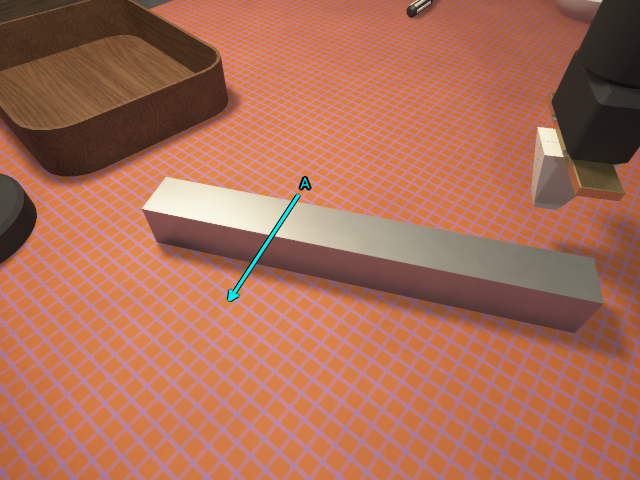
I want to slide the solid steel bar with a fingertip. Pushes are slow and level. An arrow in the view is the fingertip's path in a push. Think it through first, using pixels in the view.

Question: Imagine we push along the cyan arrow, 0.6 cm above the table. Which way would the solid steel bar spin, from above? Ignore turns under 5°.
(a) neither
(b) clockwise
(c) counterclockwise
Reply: Center of mass: (355, 249)
Path: (298, 195) to (229, 299)
Looking along the push, its line passes 5.8 cm right of the center of mass.
Pushing on the right turns it counterclockwise.
Answer: c
